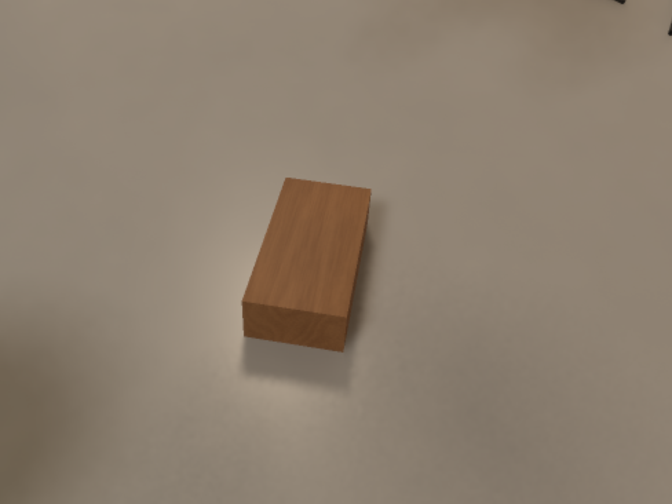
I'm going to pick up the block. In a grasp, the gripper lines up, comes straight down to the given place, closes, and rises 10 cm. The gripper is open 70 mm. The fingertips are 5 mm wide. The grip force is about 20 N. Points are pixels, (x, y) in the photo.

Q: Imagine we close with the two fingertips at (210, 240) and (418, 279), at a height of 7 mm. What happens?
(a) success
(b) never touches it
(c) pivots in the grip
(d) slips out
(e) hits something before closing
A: a
